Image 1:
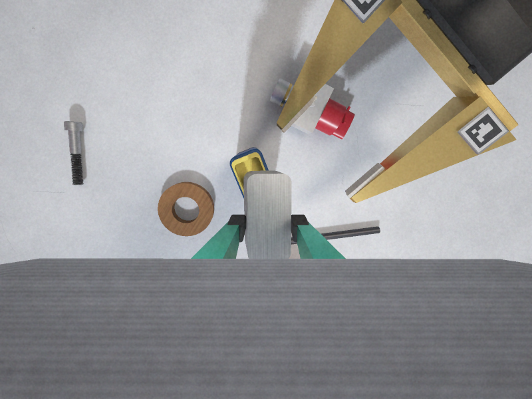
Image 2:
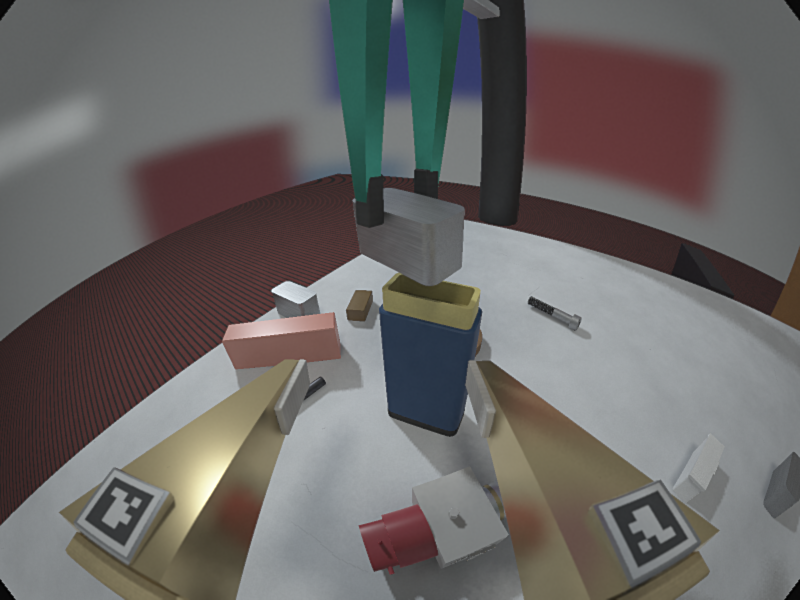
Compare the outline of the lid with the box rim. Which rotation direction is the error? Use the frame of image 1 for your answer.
Clockwise

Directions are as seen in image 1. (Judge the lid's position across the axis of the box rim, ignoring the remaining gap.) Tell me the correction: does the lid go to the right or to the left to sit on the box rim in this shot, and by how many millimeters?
To the left, 3.1 millimeters

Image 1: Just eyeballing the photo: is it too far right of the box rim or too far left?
It's too far right.

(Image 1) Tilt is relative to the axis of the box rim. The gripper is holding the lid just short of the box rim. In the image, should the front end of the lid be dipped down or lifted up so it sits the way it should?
up

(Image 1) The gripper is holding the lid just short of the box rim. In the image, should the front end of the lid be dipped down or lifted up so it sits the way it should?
up

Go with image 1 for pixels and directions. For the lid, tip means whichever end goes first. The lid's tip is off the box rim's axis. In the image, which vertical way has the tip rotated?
Down

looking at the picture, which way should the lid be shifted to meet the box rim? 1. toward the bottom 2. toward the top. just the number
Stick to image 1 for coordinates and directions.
2

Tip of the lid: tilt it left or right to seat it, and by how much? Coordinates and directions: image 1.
Right by 5°
